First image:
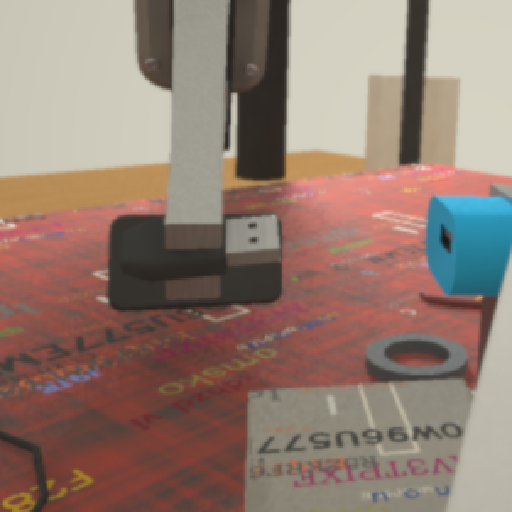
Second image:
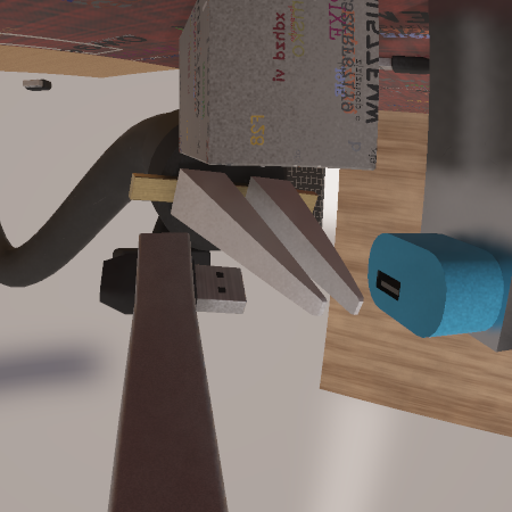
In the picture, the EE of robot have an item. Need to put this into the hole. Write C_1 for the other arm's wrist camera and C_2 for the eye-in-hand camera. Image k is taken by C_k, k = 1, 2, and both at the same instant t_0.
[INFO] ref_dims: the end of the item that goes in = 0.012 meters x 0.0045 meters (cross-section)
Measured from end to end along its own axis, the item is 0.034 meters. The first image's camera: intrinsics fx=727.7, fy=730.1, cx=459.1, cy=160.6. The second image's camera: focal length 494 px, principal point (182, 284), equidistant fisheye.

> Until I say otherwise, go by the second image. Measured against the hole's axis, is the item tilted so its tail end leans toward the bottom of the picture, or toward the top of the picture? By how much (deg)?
Up, 6°
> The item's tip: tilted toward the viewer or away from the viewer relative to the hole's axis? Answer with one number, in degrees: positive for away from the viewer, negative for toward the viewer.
-1
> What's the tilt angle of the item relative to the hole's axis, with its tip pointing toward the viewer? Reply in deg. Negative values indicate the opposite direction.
1
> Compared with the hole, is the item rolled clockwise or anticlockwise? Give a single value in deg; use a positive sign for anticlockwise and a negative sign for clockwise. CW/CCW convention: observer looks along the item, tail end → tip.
-27
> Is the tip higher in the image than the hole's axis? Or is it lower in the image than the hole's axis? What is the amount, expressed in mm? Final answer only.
Higher, 0.1 mm
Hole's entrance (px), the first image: (445, 238)
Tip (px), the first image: (278, 237)
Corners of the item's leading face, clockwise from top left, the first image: (276, 214), (279, 247), (280, 262), (277, 228)
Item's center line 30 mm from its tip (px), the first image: (143, 250)
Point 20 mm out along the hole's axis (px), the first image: (366, 238)
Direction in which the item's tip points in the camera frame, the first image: [0.96, -0.07, 0.26]
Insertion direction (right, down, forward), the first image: [0.97, 0.03, 0.24]
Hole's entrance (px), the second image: (387, 284)
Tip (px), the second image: (242, 290)
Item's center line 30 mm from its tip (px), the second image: (118, 282)
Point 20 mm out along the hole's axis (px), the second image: (321, 287)
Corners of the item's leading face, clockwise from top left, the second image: (241, 267), (247, 301), (243, 314), (237, 280)
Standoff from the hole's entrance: 41.1 mm
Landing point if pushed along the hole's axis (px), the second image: (387, 284)
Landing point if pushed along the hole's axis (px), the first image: (445, 239)
